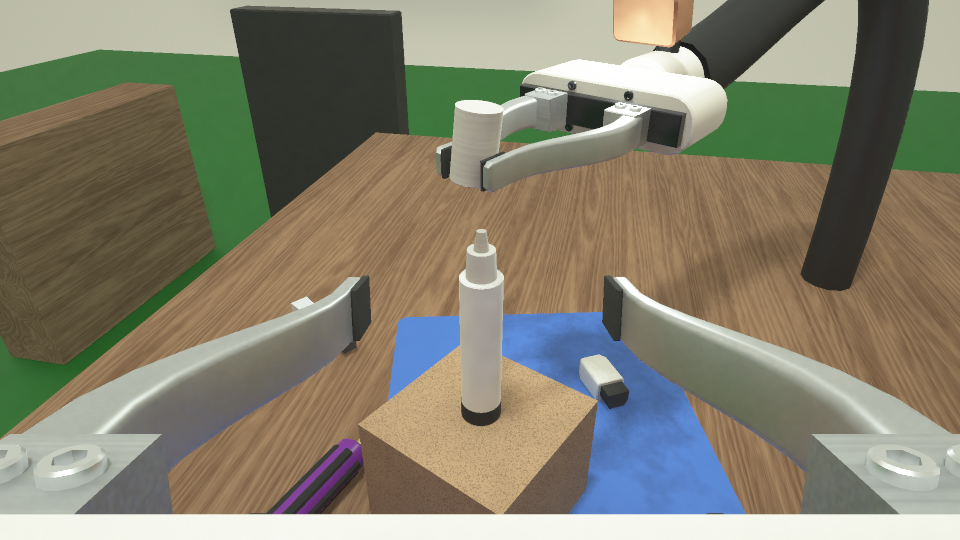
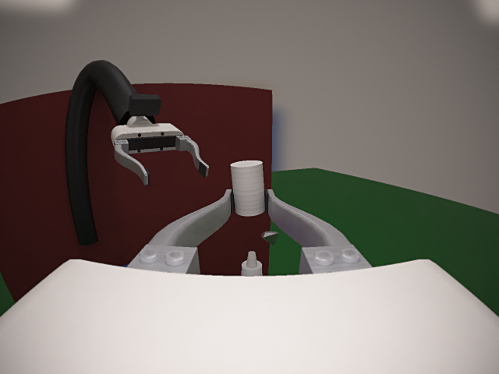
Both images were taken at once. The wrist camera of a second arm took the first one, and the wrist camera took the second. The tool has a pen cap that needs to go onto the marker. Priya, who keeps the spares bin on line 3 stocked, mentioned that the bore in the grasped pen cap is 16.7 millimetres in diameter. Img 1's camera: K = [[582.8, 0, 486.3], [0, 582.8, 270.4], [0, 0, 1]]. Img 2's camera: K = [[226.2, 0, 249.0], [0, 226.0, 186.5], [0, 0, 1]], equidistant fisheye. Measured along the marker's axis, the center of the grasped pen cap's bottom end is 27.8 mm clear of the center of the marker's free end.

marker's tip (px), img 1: (481, 230)
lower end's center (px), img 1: (472, 179)
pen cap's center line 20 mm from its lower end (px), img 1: (476, 133)
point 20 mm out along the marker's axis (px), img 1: (481, 190)
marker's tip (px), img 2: (251, 252)
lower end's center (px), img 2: (250, 210)
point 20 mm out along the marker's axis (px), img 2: (251, 225)
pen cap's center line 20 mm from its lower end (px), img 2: (247, 180)
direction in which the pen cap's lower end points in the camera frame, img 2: [0.08, 0.95, 0.29]
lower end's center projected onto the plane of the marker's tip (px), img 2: (250, 247)
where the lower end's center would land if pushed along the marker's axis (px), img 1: (472, 237)
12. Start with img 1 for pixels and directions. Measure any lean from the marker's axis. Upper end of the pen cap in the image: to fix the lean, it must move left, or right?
left
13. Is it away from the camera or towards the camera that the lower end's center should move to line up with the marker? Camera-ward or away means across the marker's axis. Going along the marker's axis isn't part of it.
away
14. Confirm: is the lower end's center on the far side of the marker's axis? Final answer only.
no
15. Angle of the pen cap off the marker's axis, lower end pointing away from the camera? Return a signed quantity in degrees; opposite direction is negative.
0
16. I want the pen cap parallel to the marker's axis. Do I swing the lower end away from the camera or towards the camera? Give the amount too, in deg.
0°
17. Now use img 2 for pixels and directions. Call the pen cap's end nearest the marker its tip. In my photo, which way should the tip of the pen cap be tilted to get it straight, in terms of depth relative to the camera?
Toward the camera
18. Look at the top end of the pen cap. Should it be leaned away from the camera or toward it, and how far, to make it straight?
Away from the camera, 4 degrees
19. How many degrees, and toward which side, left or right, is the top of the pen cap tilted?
4 degrees, left
